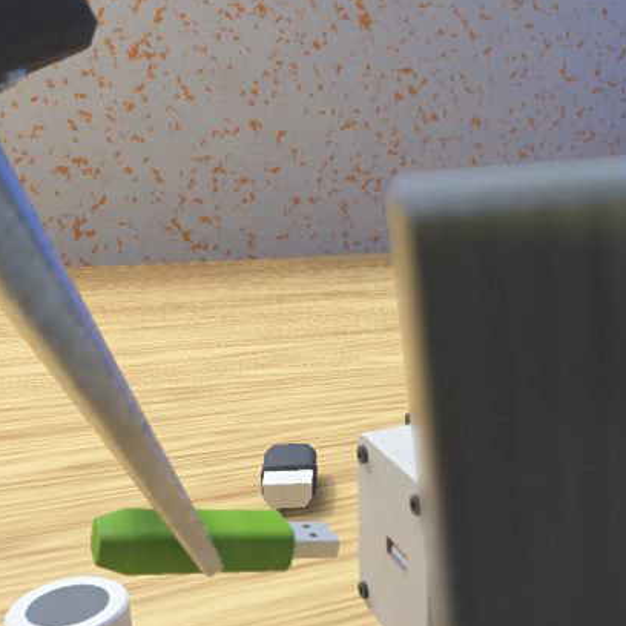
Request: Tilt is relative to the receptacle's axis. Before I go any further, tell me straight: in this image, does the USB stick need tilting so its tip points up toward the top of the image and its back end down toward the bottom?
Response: Yes

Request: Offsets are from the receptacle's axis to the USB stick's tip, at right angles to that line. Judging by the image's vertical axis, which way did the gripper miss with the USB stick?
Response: Up

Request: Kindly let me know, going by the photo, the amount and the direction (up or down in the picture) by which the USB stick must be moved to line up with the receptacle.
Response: Down, 7.4 mm

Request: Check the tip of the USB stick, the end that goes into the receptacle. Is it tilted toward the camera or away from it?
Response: Away from it

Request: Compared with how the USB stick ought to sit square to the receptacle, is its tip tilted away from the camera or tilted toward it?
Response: Away from the camera
